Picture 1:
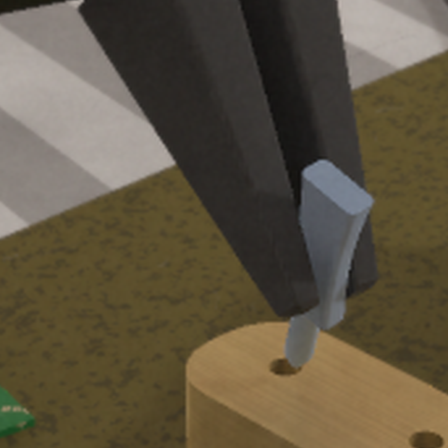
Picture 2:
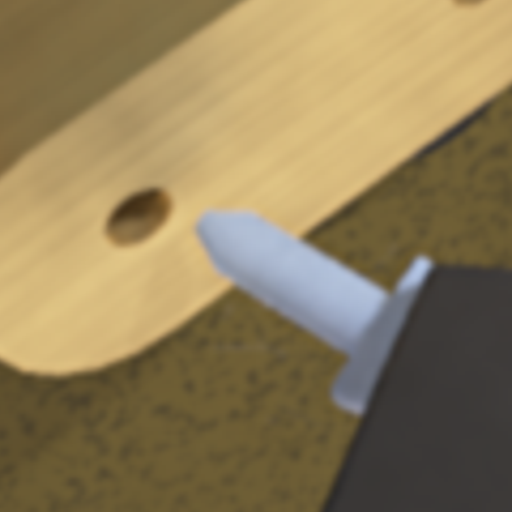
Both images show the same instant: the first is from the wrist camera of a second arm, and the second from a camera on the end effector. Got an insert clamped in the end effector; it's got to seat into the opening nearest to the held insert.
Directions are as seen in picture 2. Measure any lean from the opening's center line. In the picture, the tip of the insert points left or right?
left
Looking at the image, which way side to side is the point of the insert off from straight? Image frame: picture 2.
Left
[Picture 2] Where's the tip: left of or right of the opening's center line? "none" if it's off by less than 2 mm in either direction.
Right
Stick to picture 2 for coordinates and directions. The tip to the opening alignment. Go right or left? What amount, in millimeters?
3 mm left
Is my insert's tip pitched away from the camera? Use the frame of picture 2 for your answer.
No.
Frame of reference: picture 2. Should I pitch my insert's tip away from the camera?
Yes.
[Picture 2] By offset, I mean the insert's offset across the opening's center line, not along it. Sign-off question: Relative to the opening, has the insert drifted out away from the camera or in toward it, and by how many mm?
Out away from the camera, 1 mm
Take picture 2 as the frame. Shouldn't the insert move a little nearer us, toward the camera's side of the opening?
Yes
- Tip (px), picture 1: [296, 362]
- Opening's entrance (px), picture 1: [285, 366]
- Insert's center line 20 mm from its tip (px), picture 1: [319, 264]
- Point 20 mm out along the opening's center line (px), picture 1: [286, 236]
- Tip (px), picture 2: [203, 222]
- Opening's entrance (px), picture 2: [139, 218]
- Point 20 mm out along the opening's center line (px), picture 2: [325, 476]
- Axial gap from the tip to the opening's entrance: 2 mm
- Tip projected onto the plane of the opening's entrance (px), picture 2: [184, 196]
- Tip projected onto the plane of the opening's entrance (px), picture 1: [295, 377]
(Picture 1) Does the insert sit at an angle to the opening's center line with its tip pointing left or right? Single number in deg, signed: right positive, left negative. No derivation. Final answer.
-8
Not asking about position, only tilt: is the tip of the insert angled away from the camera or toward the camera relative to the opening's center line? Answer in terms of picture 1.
Away
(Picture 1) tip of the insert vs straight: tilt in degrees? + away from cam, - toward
+20°
